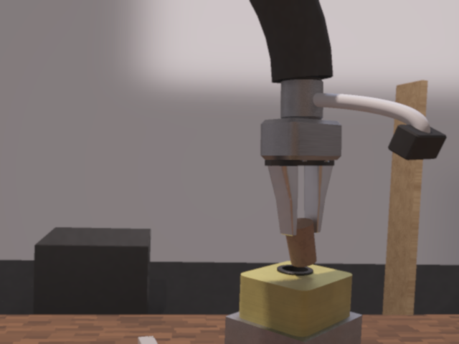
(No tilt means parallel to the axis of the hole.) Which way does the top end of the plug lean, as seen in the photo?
Left
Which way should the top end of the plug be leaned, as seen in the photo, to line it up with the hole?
Right
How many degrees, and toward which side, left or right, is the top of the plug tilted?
10 degrees, left
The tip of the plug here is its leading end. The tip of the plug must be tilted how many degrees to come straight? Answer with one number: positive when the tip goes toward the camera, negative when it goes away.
+13°
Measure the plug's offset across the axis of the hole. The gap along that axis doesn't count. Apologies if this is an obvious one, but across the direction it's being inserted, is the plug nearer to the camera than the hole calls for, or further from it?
nearer
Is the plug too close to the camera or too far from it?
Too close
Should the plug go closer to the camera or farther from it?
Farther
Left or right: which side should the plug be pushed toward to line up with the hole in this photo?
left
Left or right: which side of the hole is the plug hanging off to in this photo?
right
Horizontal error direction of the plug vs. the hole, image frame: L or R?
R
